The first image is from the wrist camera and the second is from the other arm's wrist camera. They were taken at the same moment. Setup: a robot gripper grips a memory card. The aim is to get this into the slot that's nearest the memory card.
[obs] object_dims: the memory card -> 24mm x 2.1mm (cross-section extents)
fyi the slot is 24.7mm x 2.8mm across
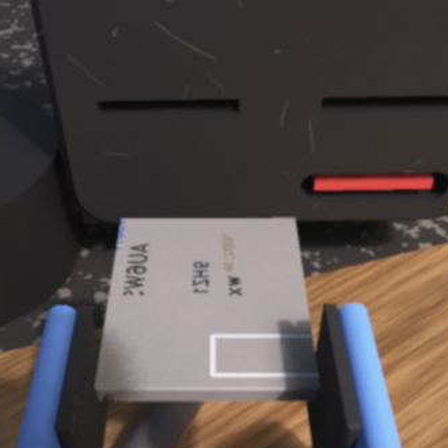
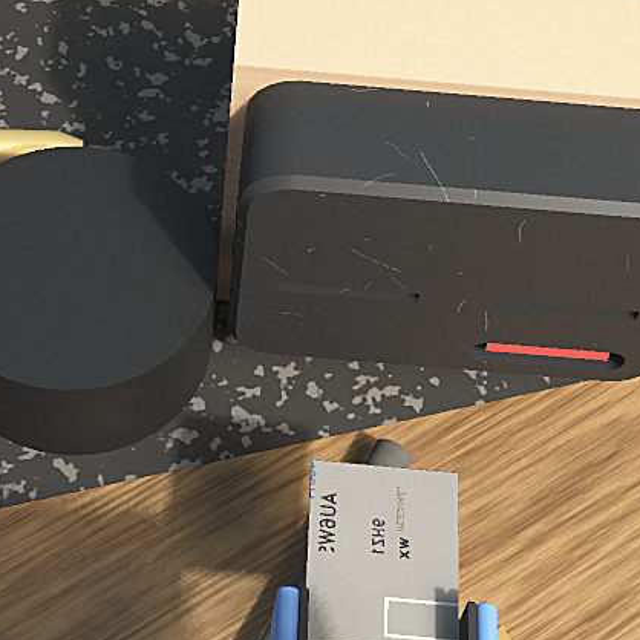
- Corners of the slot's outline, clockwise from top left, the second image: x=279, y=282, x=419, y=293, x=417, y=302, x=278, y=291
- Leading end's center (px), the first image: x=207, y=224
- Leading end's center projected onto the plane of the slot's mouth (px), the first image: x=206, y=97
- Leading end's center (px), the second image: x=384, y=468
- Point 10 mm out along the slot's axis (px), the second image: x=346, y=341
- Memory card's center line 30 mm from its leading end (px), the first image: x=207, y=381
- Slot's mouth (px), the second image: x=348, y=292
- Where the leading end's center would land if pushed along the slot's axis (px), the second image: x=387, y=290

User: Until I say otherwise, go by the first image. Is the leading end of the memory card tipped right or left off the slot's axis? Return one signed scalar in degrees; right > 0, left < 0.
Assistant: 0.6
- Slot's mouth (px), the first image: x=168, y=107
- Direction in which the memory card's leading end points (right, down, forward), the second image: [0.07, -0.84, 0.54]

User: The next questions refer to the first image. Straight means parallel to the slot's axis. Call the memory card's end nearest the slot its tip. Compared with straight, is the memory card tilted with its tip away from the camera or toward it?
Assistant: It's tilted with its tip away from the camera.

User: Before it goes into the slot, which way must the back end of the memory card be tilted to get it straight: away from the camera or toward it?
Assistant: The back end must be tilted 3.4° away from the camera.
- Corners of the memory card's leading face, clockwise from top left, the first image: x=121, y=218, x=294, y=217, x=293, y=230, x=122, y=231

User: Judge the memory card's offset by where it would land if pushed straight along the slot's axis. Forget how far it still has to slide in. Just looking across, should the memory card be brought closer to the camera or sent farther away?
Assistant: farther away

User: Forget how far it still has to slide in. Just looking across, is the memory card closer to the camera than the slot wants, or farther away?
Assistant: closer
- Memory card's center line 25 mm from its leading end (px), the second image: x=381, y=607

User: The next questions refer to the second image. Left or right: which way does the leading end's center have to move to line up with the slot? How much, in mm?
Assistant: Left, 6.8 mm

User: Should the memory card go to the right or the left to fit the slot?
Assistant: It should go to the left.
